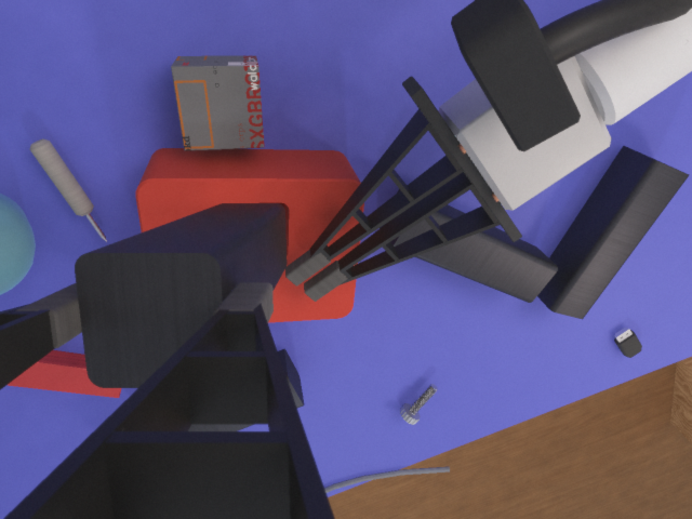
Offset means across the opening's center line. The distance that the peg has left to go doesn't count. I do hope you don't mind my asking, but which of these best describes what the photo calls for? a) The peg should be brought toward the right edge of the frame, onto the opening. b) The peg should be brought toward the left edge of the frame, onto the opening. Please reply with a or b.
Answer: a

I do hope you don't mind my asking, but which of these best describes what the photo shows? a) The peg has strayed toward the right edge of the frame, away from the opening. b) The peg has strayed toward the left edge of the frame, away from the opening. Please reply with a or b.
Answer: b

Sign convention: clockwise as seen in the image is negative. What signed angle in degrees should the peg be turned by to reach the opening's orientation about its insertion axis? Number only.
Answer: -2.7

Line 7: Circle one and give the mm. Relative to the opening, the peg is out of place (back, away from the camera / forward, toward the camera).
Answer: Forward, toward the camera, 9.5 mm

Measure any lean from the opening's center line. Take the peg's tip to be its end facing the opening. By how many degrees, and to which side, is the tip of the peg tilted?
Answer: 11.3° to the right

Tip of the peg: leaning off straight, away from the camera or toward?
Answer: Away

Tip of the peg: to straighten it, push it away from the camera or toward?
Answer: Toward

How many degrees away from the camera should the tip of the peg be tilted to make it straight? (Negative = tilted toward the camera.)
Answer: -19.3°
